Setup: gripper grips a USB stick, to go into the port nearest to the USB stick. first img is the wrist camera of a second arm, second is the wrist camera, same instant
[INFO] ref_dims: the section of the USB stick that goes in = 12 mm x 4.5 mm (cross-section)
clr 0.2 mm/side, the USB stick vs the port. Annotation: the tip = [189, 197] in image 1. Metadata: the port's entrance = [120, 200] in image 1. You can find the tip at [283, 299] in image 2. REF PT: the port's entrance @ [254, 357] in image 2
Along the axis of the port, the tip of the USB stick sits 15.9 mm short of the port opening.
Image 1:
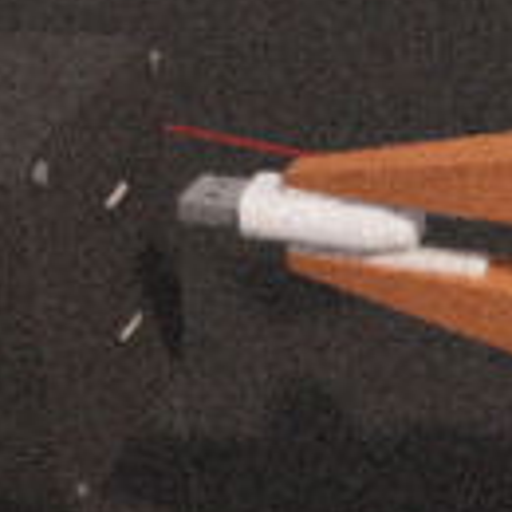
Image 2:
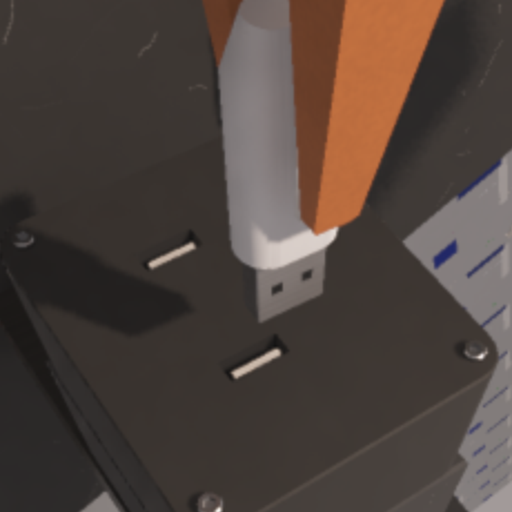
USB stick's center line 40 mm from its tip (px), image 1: [405, 223]
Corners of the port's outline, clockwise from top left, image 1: [130, 176], [133, 198], [110, 224], [107, 202]
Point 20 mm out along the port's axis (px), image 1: [218, 208]
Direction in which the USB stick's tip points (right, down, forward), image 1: [-0.86, -0.10, 0.51]
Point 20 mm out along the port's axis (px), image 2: [248, 275]
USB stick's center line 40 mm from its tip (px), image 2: [286, 28]
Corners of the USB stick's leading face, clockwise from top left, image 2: [243, 305], [307, 276], [323, 294], [258, 324]
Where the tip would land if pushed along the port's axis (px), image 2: [283, 361]
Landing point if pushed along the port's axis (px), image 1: [111, 191]
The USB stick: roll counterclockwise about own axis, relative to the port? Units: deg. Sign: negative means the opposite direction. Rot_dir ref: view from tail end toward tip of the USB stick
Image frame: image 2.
-1
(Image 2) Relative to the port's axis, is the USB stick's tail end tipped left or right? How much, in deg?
Right, 1°
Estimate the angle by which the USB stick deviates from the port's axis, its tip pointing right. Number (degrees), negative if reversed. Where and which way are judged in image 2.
-1
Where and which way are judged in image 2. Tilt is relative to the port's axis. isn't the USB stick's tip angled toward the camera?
yes
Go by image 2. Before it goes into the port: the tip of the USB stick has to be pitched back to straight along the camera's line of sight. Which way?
Away from the lens
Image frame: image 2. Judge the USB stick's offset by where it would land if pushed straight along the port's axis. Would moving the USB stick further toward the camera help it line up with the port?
No
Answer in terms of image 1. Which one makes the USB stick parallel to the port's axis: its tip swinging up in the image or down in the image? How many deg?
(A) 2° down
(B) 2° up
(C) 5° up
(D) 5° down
A
